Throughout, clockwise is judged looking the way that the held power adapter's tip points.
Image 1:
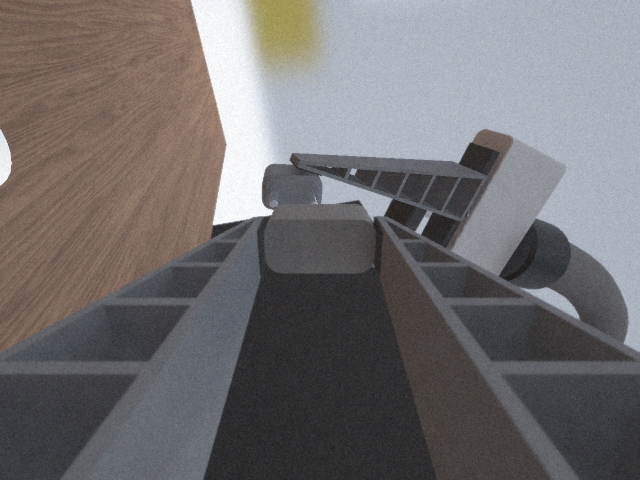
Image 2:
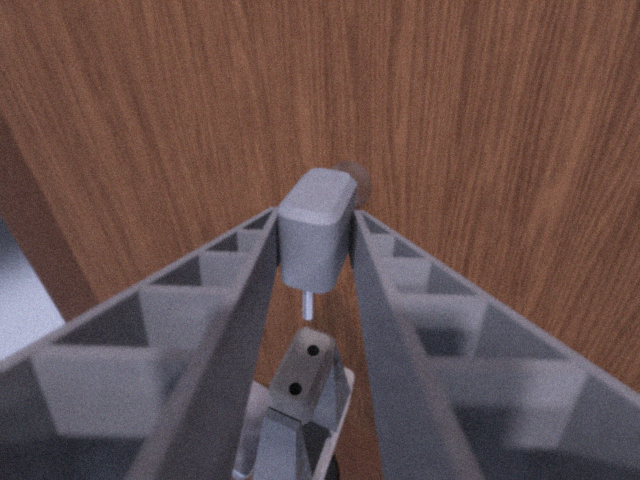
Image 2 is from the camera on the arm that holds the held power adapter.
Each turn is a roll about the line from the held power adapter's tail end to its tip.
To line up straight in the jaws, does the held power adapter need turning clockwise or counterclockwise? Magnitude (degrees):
counterclockwise, 17.4°
